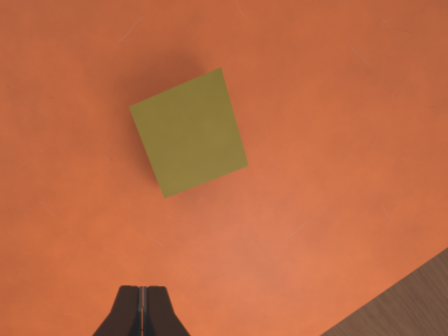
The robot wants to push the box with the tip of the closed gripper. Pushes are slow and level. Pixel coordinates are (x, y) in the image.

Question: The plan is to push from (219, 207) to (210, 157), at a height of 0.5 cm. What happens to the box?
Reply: It slides, and turns counterclockwise by about 10° (seen from above).
